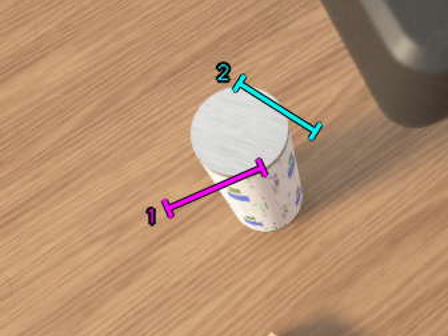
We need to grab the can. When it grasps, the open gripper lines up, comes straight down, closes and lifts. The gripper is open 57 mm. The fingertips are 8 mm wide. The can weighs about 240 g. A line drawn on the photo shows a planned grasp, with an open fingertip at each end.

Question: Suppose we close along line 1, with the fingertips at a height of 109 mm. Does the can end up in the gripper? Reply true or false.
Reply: false
